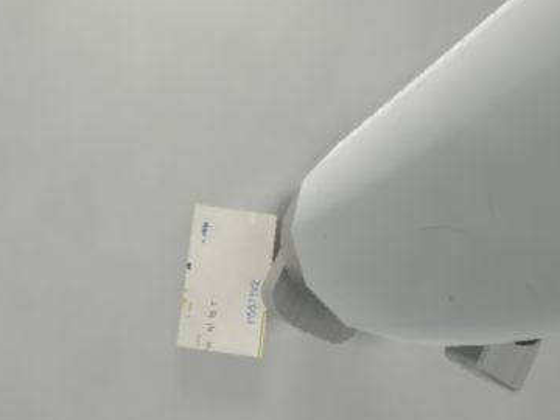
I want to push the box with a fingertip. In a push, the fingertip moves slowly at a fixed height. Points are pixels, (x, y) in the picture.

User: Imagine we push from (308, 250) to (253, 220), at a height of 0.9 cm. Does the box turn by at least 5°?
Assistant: Yes
